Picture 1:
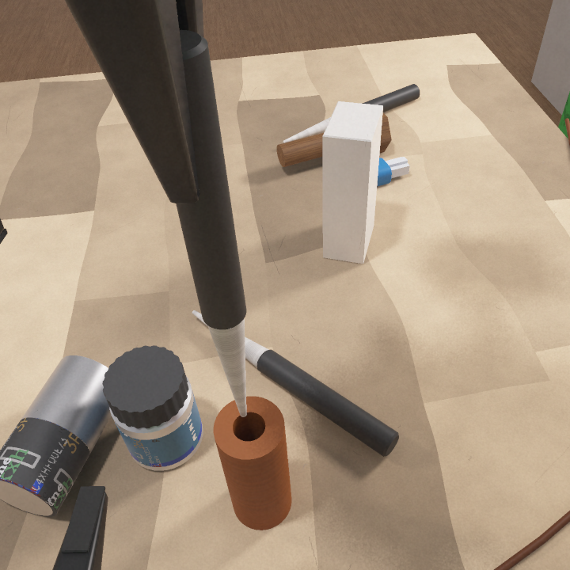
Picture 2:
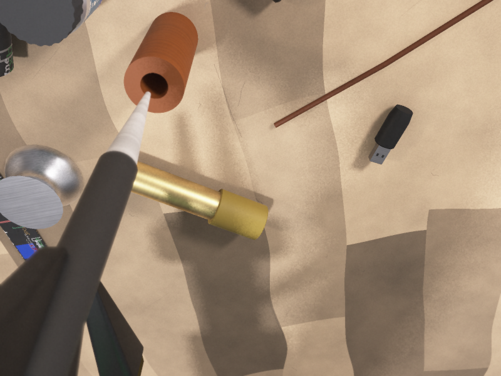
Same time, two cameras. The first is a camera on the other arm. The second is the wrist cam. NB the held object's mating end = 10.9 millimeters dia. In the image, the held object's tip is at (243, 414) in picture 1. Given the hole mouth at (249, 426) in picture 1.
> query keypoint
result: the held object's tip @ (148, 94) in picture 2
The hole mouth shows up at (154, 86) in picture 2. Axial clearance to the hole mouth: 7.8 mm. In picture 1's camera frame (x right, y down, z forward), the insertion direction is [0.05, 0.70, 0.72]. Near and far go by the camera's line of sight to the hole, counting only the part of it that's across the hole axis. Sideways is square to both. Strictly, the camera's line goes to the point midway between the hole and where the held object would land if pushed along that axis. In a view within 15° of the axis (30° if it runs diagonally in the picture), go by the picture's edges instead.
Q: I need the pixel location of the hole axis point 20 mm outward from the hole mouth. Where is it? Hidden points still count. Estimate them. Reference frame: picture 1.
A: (243, 394)
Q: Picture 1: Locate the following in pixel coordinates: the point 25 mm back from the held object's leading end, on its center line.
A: (235, 371)
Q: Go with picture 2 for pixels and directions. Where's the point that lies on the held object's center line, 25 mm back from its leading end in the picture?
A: (135, 124)
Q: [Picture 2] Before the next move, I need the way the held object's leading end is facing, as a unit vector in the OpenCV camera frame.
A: [0.00, -0.61, 0.79]
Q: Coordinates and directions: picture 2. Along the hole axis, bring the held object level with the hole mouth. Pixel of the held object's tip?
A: (151, 85)
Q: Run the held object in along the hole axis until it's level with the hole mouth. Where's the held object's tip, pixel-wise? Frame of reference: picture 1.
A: (245, 426)
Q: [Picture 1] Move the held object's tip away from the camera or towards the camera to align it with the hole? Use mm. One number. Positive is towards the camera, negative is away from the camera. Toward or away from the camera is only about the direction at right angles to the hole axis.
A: 0.3
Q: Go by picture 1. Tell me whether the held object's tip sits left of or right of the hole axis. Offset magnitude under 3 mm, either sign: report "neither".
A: neither
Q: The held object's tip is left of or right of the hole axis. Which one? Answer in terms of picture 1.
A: Left
